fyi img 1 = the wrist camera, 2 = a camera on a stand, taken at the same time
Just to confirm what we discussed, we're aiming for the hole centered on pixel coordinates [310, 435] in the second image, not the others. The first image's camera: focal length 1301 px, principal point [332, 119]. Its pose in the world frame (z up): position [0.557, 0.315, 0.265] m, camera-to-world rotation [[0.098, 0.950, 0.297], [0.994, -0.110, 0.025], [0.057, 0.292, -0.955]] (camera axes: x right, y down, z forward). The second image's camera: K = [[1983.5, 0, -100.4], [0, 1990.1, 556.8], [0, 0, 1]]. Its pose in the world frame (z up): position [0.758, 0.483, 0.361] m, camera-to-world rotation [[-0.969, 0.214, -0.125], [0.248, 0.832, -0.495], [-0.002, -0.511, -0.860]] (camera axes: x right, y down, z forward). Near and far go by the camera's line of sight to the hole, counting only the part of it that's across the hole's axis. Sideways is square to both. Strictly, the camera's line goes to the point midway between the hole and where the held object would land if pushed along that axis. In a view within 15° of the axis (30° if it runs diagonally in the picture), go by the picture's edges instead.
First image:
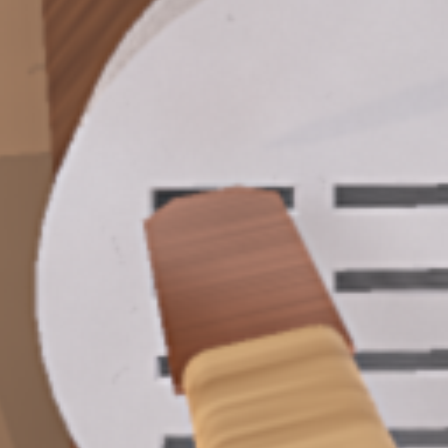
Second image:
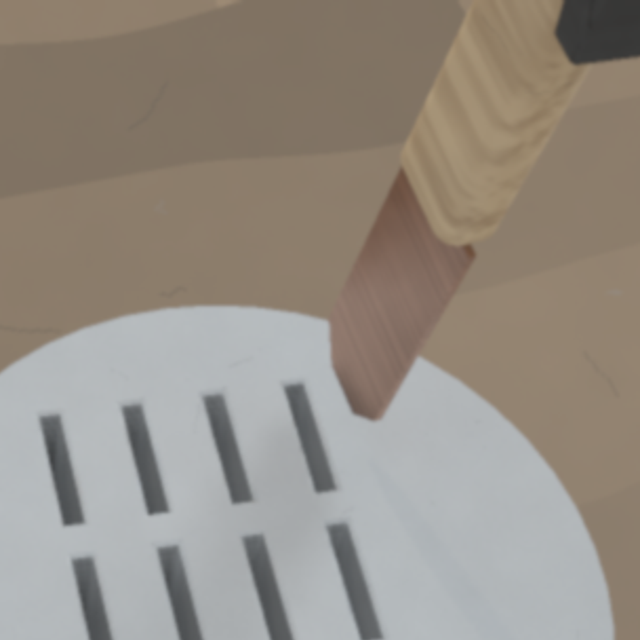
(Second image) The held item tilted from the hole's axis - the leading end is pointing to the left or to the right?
left
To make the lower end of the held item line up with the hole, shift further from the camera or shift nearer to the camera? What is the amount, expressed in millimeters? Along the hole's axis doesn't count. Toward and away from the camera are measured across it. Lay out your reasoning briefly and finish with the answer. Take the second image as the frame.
The second image: leading end at [343, 389], hole at [310, 435]
The first image: leading end at [206, 193], hole at [223, 200]
Let g be the gap along the axis, d the offset away from the second image's camera, and s the offset to the right in the second image
s ≈ 3.2 mm
In the second image it looks 9.6 mm out along the axis: 0.59 g + 0.81 d - 0.01 s = 9.6
In the first image it looks -2.8 mm across the axis (right is positive): -0.91 d + 0.41 s = -2.8
Solving: g = 10.1 mm, d = 4.5 mm
Answer: 4.5 mm nearer
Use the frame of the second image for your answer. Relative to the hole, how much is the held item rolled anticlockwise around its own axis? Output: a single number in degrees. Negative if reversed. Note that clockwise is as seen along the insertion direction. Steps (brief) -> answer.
Across its leading end, its midline runs from [333, 365] to [354, 413]
Matched to the hole, that would run from [337, 364] to [350, 414]
So it's rolled about 9° anticlockwise
Answer: 9
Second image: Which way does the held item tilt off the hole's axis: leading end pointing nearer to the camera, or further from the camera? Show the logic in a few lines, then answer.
If it were straight, the held item would be seen about 37° from end-on
It's seen about 31° from end-on
Its back end leans 37 - 31 = 6° nearer to the camera, so its leading end points further from the camera
Answer: further
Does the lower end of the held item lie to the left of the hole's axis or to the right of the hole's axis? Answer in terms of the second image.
right
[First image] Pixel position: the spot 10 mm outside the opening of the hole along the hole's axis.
[221, 222]
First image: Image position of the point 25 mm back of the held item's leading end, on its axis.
[225, 250]
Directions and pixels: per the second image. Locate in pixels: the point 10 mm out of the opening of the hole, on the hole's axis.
[320, 403]
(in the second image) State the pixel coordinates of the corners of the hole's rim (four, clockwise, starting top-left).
[283, 383], [304, 380], [338, 488], [316, 491]
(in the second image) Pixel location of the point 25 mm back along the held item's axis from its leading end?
[379, 320]
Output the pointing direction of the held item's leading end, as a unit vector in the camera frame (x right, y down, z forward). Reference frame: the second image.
[-0.04, 0.38, 0.92]
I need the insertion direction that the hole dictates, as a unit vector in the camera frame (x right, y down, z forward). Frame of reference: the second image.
[0.00, 0.51, 0.86]
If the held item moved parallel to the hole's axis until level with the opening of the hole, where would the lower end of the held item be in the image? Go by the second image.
[333, 421]
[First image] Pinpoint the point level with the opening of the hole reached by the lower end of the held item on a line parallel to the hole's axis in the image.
[208, 172]
